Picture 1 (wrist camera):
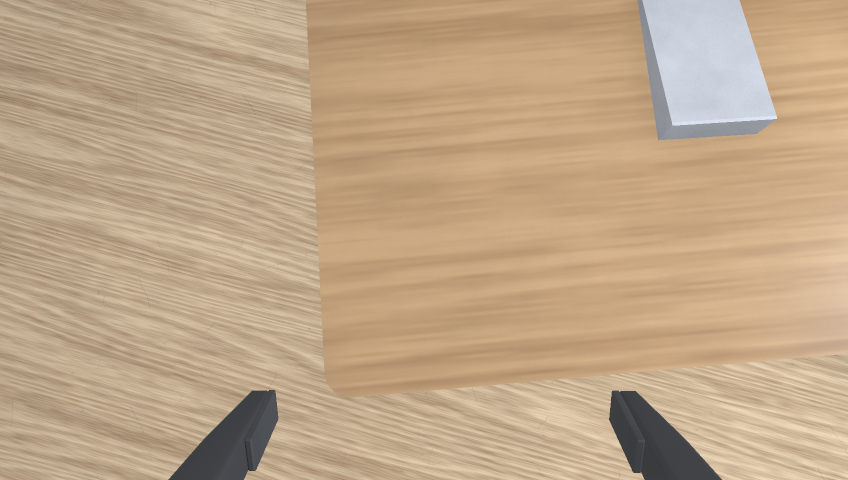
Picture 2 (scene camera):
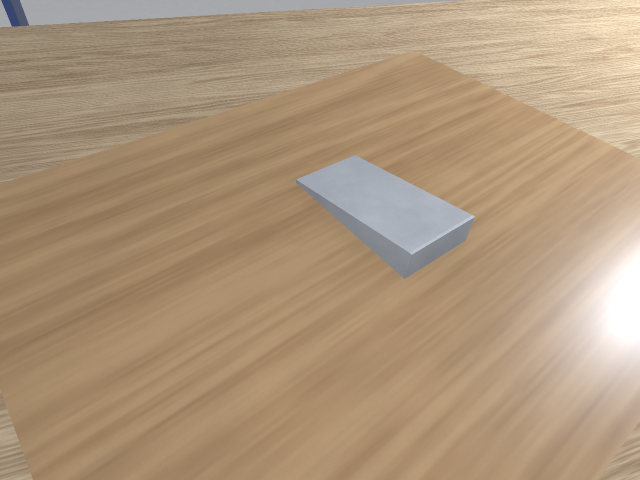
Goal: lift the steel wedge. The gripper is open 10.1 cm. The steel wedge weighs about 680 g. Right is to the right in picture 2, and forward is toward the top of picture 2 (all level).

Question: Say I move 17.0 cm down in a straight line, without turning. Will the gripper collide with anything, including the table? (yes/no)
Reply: yes
